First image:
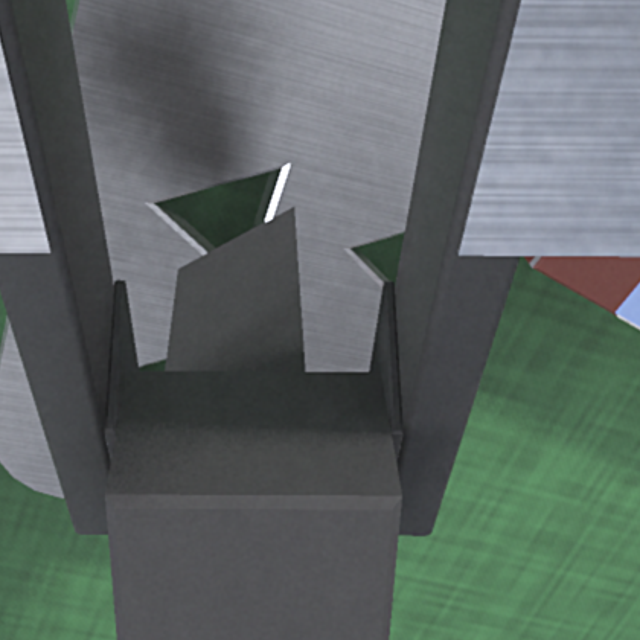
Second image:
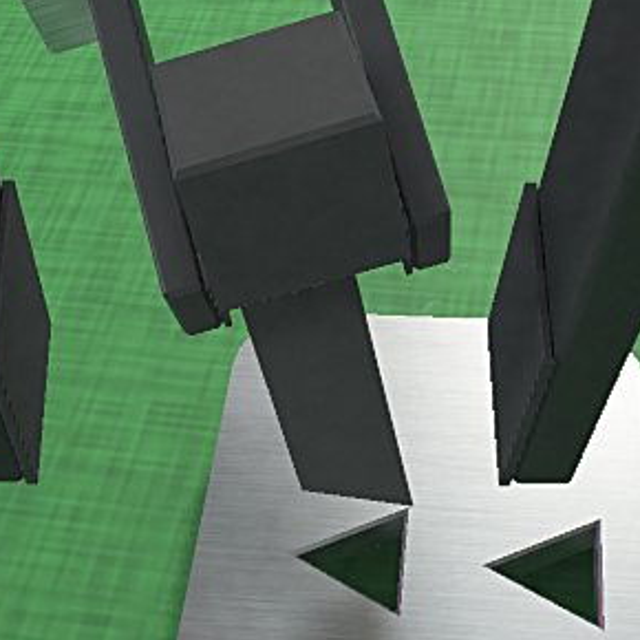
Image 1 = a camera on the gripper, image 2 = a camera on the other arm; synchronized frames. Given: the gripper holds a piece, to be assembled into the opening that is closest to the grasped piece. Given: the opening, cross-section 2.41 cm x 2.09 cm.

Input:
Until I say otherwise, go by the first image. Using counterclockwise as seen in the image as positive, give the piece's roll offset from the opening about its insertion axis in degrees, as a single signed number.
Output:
17
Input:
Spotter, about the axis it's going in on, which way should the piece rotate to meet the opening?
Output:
Clockwise
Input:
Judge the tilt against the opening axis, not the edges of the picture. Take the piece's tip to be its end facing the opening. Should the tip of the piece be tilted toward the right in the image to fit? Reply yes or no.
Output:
no
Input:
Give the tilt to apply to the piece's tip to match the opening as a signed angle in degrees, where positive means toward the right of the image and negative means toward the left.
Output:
-8°
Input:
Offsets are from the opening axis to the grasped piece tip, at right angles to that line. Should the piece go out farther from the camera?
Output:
Yes
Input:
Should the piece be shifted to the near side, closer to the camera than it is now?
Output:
No
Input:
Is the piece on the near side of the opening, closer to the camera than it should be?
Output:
Yes
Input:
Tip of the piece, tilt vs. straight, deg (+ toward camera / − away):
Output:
-5°
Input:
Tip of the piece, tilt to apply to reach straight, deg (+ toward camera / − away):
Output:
5°
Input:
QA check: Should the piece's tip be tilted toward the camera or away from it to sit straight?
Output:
The tip should be tilted 5° toward the camera.
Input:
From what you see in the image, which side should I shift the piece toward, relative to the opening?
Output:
The left
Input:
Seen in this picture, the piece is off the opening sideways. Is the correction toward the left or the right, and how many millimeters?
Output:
Toward the left, 2 mm
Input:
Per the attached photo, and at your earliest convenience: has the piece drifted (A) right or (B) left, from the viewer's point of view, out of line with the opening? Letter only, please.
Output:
A
